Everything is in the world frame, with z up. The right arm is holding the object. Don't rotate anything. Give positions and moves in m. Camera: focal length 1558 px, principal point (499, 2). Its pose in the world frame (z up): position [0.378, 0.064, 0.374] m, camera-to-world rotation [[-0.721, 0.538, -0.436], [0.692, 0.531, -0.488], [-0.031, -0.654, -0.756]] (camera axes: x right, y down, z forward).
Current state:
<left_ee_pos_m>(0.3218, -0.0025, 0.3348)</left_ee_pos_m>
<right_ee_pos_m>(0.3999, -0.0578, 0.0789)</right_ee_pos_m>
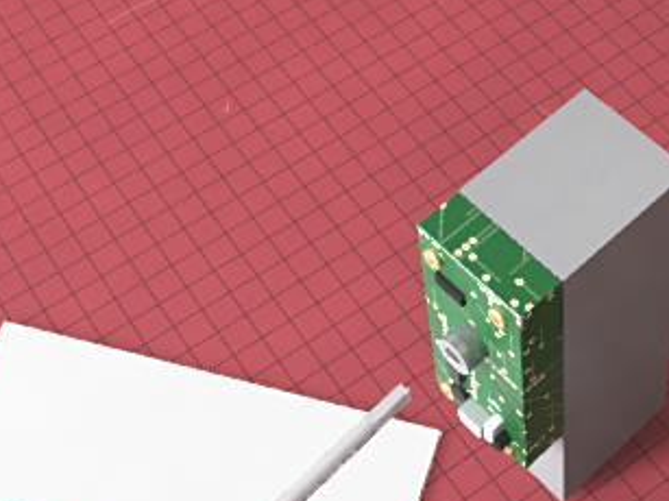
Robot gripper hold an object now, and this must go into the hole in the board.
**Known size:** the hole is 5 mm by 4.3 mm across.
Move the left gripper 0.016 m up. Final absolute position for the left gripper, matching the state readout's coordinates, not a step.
(0.3218, -0.0025, 0.3508)
